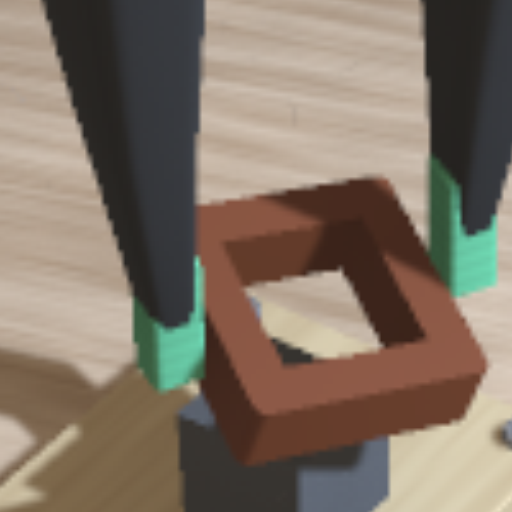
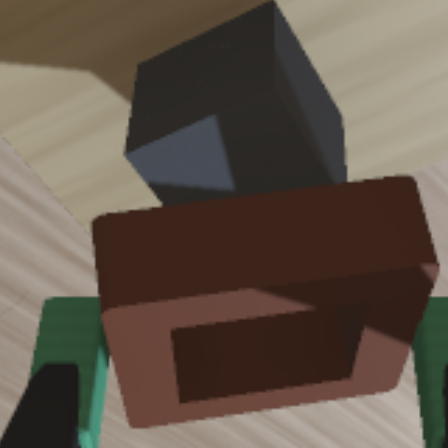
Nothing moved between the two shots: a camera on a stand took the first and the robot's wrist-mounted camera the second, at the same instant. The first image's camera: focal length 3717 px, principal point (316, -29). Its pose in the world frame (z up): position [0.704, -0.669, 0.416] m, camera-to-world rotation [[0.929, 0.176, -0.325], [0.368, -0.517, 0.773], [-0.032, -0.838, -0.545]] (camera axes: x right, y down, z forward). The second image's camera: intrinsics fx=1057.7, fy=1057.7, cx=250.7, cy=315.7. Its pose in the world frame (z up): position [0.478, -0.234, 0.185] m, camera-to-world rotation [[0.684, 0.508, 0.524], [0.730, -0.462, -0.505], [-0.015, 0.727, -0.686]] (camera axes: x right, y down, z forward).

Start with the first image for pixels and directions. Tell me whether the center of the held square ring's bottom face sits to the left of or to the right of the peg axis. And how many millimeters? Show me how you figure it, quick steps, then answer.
Leading end at (303, 342), peg at (282, 400)
Gap along the axis ≈ 12.4 mm
Pushed straight on, it lands at (306, 411)
Its miss has a component of 23.2 px right
Scale that way ≈ 7.09 px/mm
Offset = 23.2 / 7.09 = 3.3 mm
Final answer: Right, 3.3 mm
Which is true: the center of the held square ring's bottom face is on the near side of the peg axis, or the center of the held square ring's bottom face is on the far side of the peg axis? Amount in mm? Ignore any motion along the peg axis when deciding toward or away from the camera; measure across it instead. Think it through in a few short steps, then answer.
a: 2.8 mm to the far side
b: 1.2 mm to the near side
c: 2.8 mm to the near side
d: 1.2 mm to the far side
The first image: leading end at (303, 342), peg at (282, 400)
The second image: leading end at (252, 271), peg at (239, 182)
Let g be the gap along the axis, d the offset away from the first image's camera, and s the offset to the right in the first image
s ≈ 3.3 mm
In the first image it looks 7.7 mm out along the axis: 0.77 g + 0.64 d = 7.7
In the second image it looks 10.8 mm out along the axis: 0.64 g - 0.72 d + 0.28 s = 10.8
Solving: g = 12.3 mm, d = -2.8 mm
Final answer: c
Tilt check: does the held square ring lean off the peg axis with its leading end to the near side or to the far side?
Far side
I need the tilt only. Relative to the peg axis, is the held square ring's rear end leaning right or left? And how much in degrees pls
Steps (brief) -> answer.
Leading end at (303, 342)
10 mm back along its center line: (321, 297)
If it were straight, that would be at (300, 285)
The difference has a component of 20.4 px right
At about 7.29 px/mm, that's 20.4 / 7.29 = 2.8 mm
Its rear end leans asin(2.8 / 10) = 16° that way, so its leading end points left
Final answer: Right, 16 degrees
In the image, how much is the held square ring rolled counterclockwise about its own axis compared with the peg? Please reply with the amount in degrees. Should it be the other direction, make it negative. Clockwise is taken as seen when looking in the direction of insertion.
-28
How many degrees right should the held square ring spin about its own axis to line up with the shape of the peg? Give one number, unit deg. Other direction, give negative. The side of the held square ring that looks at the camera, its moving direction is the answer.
+28
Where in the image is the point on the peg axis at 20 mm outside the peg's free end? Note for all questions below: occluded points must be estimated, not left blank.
(277, 288)
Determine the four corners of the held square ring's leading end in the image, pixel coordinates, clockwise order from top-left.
(138, 265), (363, 225), (469, 421), (237, 468)
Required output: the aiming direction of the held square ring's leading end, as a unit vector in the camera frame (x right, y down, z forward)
[-0.26, 0.69, 0.68]
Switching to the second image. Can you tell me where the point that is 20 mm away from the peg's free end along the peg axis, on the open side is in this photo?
(235, 293)
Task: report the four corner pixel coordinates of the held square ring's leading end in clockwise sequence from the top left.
(88, 214), (417, 171), (377, 315), (120, 352)
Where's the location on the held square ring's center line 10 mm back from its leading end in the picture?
(266, 345)
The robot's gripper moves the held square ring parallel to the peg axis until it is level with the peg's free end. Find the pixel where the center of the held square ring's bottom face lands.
(253, 205)
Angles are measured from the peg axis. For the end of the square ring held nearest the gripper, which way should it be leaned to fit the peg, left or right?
left
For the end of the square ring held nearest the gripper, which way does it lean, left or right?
right
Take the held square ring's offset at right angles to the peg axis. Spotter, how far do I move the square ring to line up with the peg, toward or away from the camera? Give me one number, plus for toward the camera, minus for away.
+3.8 mm
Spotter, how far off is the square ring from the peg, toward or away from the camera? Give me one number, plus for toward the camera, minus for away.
-3.8 mm
